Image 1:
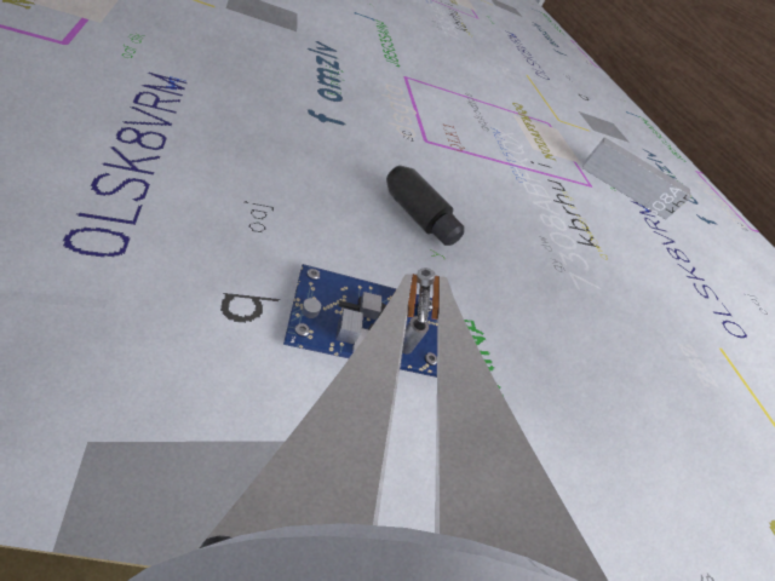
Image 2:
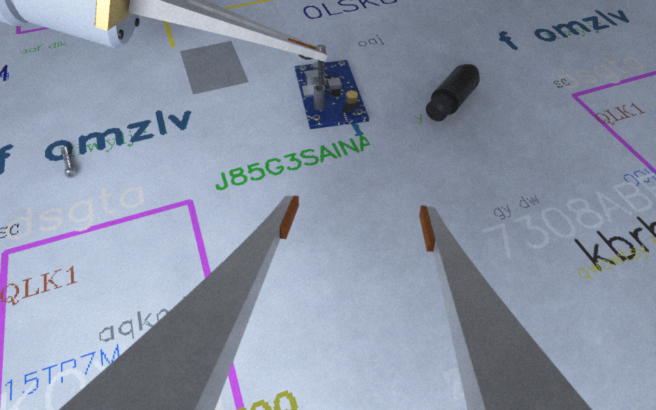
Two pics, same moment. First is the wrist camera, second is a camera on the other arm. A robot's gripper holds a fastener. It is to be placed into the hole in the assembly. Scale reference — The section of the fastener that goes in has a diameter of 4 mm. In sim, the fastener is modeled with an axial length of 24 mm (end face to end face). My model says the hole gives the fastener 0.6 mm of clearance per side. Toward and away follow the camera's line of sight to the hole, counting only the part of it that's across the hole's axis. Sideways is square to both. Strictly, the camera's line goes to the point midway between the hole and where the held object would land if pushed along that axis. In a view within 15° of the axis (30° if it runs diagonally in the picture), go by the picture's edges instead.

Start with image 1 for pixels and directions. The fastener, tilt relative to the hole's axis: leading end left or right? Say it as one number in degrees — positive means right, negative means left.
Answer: +19
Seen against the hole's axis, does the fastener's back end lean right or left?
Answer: Left
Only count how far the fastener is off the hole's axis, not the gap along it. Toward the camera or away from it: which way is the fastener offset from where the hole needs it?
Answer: Away
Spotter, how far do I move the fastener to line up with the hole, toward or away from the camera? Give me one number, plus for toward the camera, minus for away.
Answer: +1.1 mm
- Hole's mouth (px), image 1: [419, 324]
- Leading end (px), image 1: [422, 318]
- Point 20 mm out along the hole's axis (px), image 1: [442, 293]
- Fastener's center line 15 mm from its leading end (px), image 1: [424, 291]
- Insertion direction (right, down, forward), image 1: [-0.35, 0.62, 0.70]
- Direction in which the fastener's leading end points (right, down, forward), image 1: [0.00, 0.71, 0.71]
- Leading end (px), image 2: [321, 84]
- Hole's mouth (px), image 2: [319, 87]
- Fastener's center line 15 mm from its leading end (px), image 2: [320, 60]
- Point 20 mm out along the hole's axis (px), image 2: [319, 61]
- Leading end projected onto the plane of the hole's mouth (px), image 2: [321, 87]
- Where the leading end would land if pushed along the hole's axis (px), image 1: [419, 322]
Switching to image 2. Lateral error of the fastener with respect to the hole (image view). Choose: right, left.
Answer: Right
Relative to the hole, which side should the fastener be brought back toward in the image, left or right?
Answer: Left
